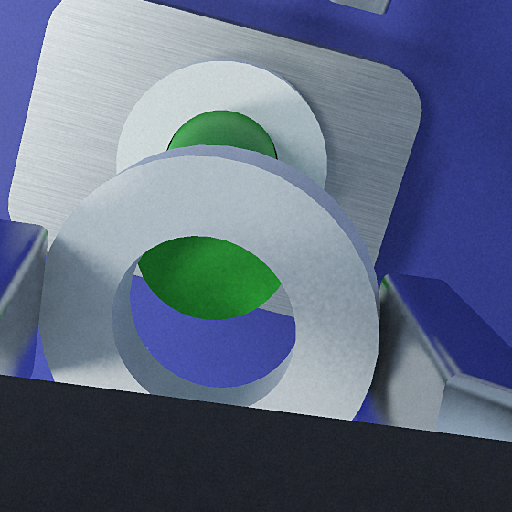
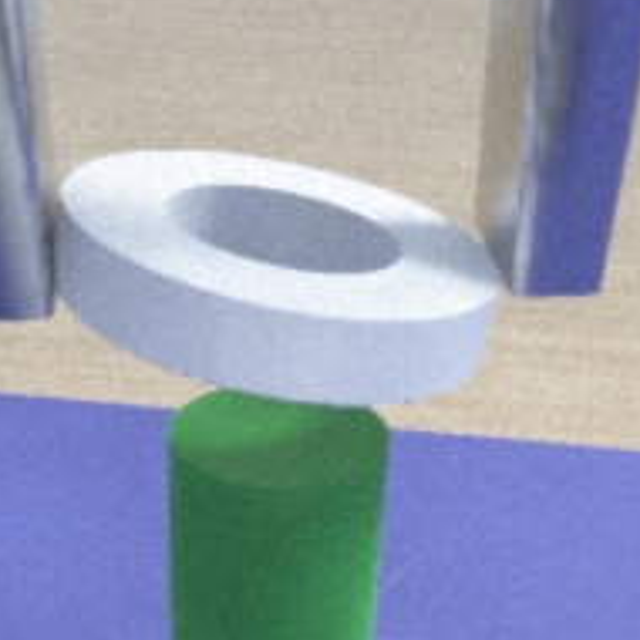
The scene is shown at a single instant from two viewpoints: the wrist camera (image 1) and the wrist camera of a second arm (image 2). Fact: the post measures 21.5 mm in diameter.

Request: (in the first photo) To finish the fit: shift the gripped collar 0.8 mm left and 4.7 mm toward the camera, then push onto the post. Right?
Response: Not yet. Swing the gripped collar's rear end 9.5° right, pivoting on its leading end. Then make that move, and push it straight on.

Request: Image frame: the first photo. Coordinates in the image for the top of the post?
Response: x=213, y=245

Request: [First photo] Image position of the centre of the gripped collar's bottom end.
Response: x=214, y=305

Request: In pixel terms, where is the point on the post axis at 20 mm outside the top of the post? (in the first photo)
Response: x=208, y=293

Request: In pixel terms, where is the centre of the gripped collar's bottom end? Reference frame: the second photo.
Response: x=268, y=307

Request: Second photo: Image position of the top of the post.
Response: x=278, y=431

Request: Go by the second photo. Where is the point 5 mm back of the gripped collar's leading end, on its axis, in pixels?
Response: x=278, y=256

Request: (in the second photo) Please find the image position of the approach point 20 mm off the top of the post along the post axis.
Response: x=287, y=229

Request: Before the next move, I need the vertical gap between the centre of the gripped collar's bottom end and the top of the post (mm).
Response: 10.8 mm

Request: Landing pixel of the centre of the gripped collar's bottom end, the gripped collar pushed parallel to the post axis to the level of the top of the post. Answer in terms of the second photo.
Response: x=264, y=409

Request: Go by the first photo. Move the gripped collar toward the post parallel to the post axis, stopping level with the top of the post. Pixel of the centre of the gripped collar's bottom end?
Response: x=216, y=278
